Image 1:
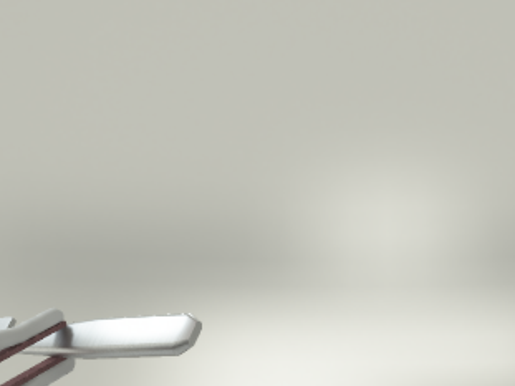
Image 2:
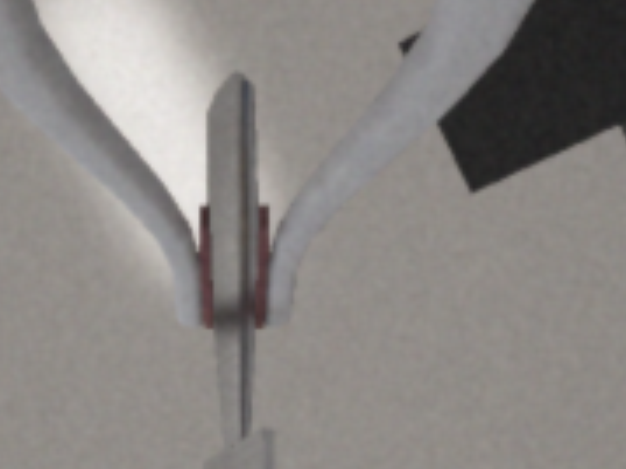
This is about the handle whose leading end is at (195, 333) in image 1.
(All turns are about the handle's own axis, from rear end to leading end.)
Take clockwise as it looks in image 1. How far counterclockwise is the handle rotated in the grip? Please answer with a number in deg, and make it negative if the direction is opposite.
31

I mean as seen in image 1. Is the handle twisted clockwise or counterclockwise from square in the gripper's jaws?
Counterclockwise
